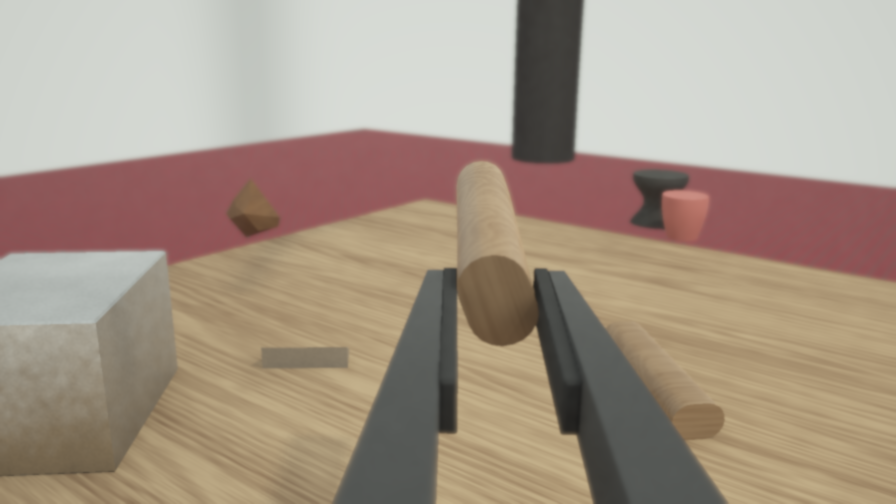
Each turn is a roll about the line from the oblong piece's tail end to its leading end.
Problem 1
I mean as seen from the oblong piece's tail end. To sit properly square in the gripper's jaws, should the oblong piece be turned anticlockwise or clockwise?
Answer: clockwise
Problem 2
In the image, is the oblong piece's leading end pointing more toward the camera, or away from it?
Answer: away
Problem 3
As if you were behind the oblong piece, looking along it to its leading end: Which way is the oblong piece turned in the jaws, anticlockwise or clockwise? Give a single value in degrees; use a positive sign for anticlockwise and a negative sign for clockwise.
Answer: 19.9
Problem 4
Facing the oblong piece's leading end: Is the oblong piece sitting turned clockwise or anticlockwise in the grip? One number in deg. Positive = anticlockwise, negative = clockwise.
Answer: -19.9
